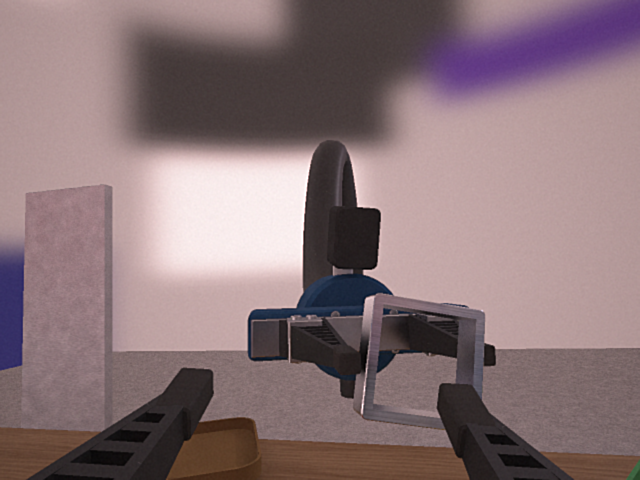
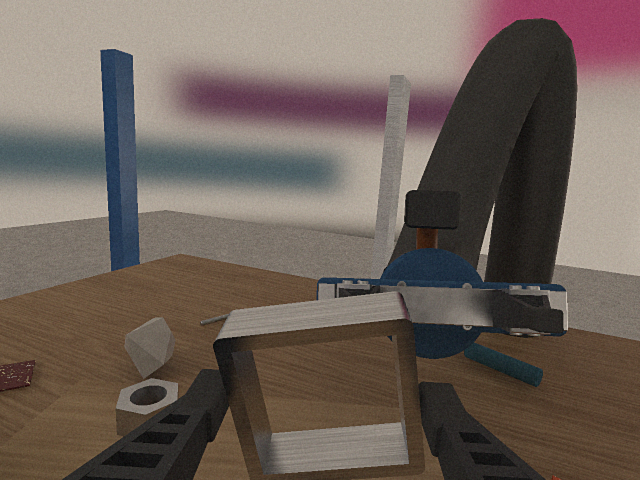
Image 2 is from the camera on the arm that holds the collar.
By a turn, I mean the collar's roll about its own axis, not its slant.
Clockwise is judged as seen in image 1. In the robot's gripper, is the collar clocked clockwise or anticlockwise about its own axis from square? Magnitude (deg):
Clockwise, 10.7°

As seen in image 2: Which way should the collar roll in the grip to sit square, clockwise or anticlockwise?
Clockwise

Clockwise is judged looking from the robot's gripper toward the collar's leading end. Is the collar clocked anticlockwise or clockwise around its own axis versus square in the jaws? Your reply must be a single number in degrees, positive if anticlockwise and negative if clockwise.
10.7

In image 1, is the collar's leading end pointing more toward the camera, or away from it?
Toward
